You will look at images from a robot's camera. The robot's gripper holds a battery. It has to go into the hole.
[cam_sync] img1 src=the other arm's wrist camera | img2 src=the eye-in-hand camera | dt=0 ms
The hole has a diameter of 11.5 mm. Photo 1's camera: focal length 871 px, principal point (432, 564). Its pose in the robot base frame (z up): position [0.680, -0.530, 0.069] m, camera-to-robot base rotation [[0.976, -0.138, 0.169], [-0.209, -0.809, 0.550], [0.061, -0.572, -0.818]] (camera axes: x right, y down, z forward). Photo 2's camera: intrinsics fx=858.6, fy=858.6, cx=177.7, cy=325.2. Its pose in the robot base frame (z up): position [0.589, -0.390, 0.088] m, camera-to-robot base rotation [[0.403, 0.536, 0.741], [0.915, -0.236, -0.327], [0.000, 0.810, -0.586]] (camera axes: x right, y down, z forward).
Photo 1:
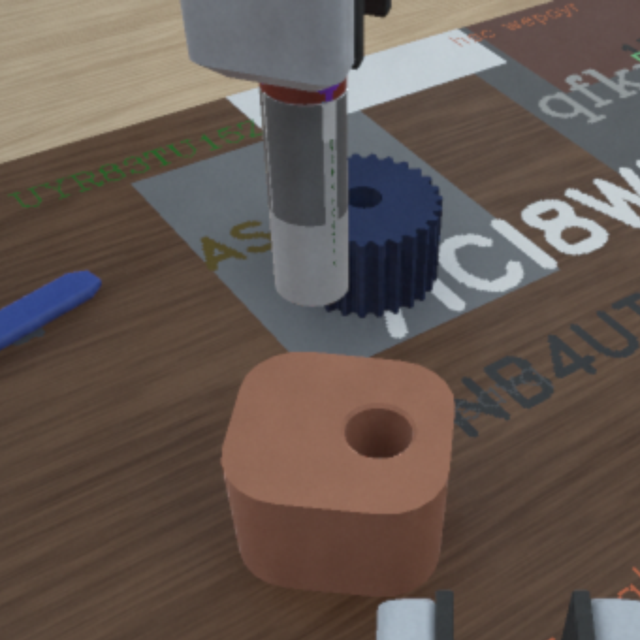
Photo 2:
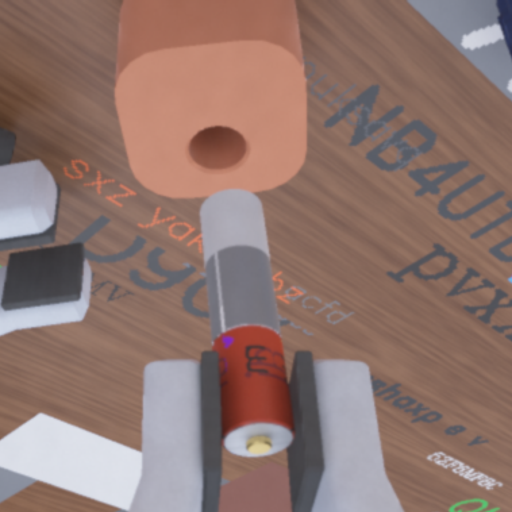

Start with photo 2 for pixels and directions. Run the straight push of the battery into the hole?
No. Swing the battery's tail end 3° left, pivoting on its tip. Move the battery 2 mm left and 10 mm to the far side. Then guide it straight in.
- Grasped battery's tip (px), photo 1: (312, 286)
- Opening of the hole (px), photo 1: (378, 430)
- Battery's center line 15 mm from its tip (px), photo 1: (307, 187)
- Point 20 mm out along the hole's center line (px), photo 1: (380, 336)
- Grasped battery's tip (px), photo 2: (230, 209)
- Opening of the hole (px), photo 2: (217, 150)
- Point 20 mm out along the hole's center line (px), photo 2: (220, 226)
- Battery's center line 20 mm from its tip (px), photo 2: (242, 303)
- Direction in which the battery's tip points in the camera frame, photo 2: [-0.05, -0.81, 0.59]
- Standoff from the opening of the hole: 26 mm
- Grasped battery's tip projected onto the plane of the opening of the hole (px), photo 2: (225, 108)
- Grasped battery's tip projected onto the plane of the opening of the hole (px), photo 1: (320, 413)
